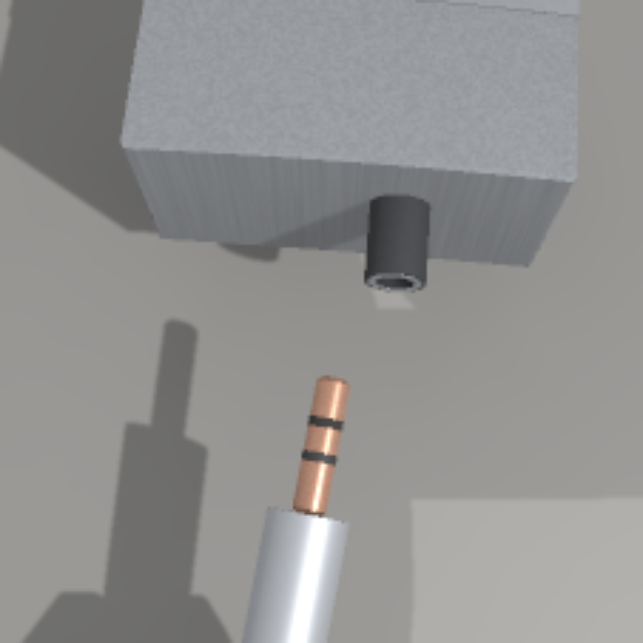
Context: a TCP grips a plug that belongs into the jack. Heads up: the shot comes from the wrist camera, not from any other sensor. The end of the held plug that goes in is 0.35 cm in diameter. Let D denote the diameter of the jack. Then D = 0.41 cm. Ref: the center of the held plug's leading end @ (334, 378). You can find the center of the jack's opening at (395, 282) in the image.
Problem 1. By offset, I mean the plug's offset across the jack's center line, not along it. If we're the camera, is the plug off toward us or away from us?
toward us
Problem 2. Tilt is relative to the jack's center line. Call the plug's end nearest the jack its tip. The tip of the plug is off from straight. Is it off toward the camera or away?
toward
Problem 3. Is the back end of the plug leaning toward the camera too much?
No
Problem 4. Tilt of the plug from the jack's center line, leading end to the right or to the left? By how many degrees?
6° right
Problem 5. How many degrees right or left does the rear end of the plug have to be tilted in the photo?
6° right.
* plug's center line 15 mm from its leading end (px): (306, 524)
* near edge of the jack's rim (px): (395, 276)
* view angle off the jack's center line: 72°
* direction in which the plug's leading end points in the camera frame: [0.19, -0.98, 0.08]
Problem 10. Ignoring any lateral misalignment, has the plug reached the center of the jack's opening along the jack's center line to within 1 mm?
no
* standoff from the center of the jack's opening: 11.4 mm
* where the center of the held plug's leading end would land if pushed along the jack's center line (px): (343, 272)
